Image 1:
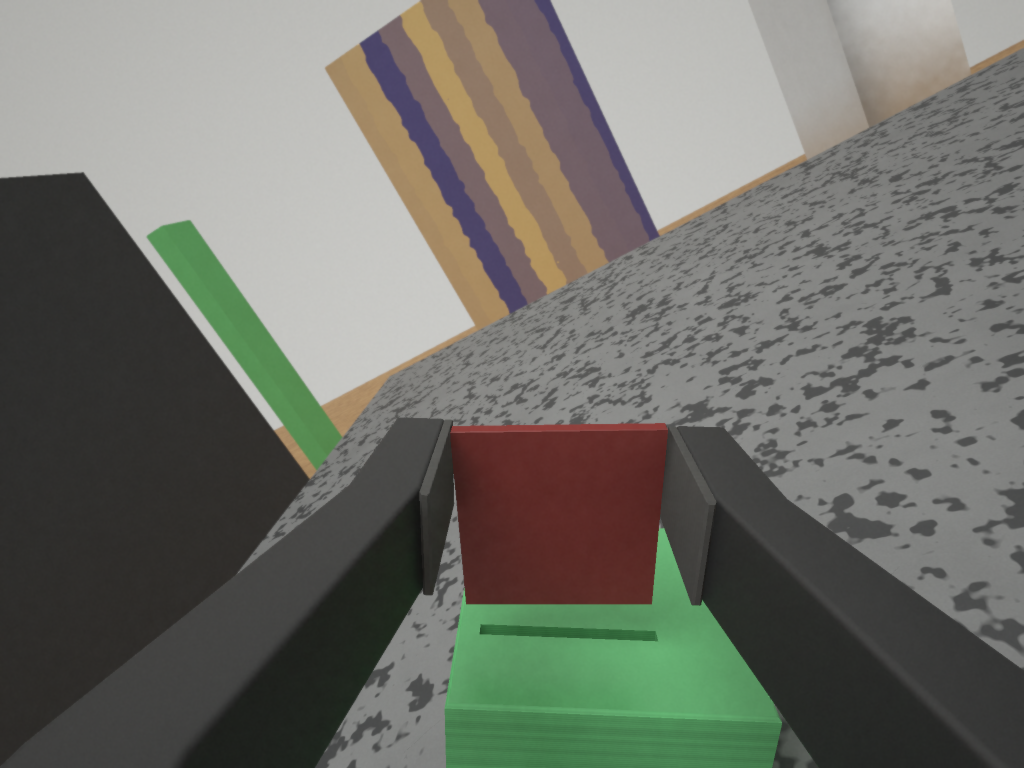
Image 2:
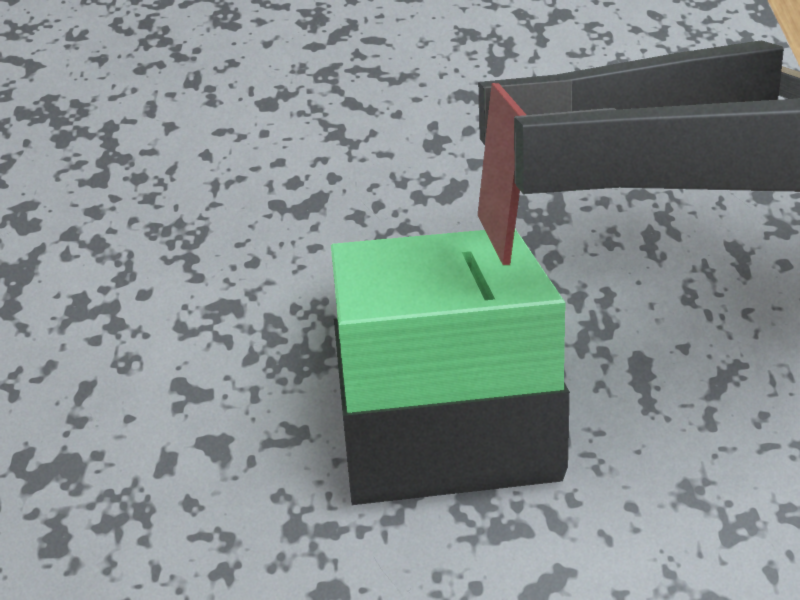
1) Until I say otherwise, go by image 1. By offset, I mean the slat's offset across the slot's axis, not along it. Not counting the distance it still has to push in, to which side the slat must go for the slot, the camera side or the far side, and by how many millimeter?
To the far side, 5.0 mm.
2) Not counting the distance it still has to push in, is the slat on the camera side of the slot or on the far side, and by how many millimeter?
On the camera side, 5.0 mm.
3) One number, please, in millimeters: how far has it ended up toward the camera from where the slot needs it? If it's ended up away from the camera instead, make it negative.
+5.0 mm
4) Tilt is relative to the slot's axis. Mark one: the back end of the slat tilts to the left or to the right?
left
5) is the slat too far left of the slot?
yes
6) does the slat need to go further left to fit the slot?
no
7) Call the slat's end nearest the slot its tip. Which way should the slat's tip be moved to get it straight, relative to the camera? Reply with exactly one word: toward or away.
toward
